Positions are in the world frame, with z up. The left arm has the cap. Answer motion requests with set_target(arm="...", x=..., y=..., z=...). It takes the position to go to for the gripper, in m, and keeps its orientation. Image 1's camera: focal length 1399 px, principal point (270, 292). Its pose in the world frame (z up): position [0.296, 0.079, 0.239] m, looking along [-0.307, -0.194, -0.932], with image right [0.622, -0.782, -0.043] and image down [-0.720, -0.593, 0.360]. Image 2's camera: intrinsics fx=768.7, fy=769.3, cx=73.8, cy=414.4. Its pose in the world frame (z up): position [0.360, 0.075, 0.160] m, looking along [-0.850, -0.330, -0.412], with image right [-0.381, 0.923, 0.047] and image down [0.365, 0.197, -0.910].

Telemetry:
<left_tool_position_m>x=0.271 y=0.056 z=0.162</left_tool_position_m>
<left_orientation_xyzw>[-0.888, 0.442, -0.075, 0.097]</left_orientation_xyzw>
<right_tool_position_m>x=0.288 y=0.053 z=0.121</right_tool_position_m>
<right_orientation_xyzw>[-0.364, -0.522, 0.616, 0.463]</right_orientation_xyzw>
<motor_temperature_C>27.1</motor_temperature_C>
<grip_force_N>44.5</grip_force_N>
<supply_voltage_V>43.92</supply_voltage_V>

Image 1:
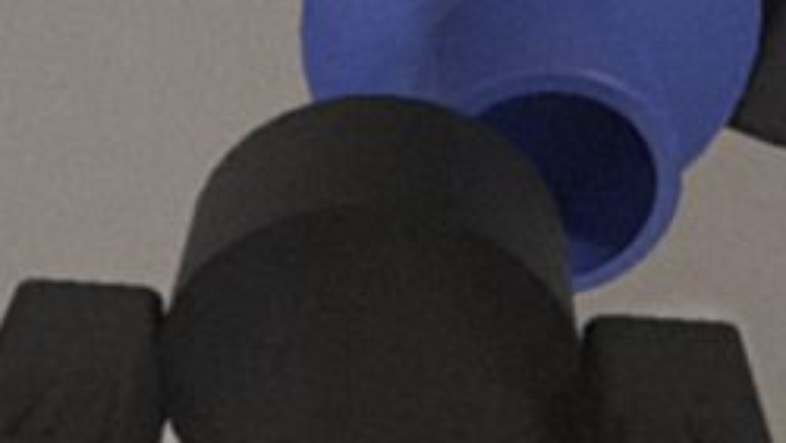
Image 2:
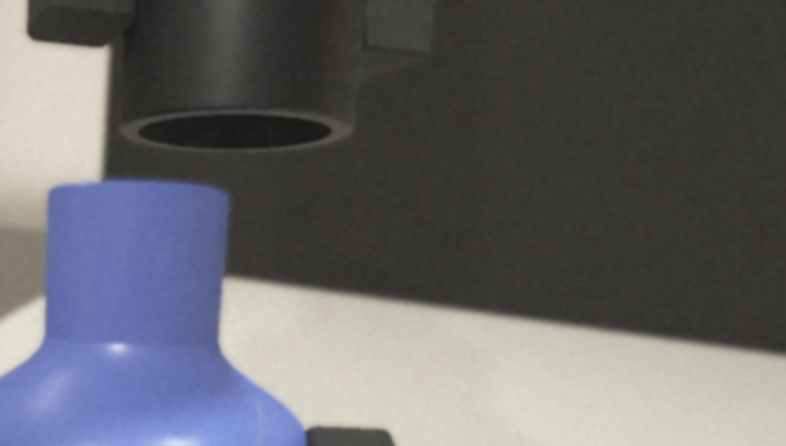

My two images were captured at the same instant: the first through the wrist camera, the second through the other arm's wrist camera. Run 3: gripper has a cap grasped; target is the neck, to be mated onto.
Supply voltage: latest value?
43.92 V
